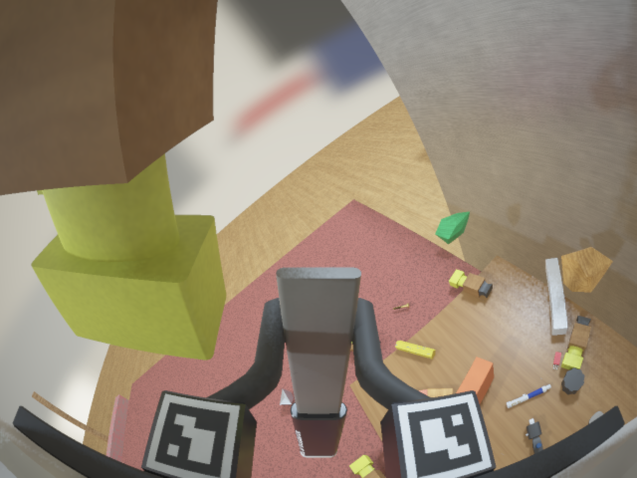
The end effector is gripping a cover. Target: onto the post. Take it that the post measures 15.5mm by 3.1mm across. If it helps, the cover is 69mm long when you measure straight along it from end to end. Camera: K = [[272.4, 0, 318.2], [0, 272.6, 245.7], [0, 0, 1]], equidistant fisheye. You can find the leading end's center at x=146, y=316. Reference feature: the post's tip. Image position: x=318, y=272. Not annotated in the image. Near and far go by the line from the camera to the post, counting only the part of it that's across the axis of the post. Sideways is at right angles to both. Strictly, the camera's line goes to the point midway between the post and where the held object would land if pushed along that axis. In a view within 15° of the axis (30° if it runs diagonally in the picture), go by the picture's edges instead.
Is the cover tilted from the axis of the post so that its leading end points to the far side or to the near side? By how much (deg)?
Far side, 4°

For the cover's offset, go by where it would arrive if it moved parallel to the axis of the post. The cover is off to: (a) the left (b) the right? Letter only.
a

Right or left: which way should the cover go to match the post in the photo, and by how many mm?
Right, 30.7 mm

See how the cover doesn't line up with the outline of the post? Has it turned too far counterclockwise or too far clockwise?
counterclockwise

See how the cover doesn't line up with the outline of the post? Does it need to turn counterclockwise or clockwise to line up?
clockwise

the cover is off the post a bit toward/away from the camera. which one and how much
toward, 1.6 mm

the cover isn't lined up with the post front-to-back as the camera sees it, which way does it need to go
back, away from the camera

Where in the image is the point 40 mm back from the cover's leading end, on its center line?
x=80, y=33

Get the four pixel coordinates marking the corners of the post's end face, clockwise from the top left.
x=277, y=267, x=359, y=267, x=361, y=278, x=275, y=278

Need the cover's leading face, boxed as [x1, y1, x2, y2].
[74, 282, 227, 361]

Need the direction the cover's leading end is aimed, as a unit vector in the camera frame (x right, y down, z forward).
[-0.10, 0.81, 0.58]

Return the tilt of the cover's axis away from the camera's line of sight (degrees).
46°

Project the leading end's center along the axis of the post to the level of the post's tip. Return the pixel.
x=150, y=322

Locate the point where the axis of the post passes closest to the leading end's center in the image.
x=318, y=266

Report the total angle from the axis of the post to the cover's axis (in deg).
6°
